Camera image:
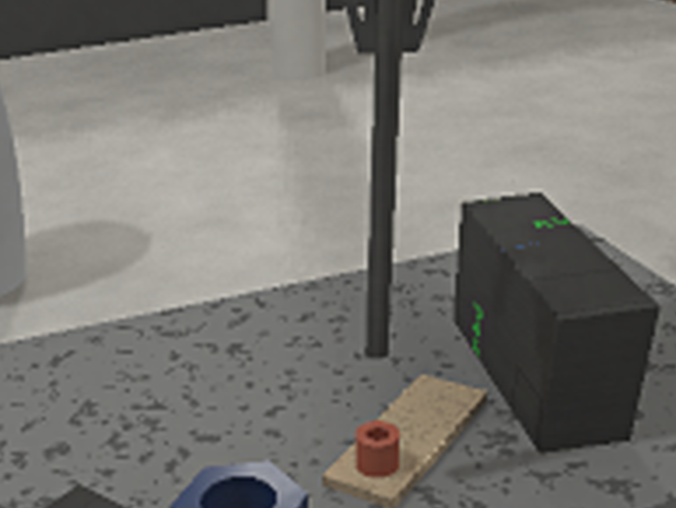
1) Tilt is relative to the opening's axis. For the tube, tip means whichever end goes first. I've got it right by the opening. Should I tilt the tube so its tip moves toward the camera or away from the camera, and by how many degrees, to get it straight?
Tip away from the camera, 7°
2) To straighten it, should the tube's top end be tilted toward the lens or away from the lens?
Toward the lens, 7 degrees.
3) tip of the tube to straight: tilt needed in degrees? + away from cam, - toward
+7°
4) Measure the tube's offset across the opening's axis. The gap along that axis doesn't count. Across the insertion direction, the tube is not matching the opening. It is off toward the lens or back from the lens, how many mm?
Toward the lens, 5.2 mm.
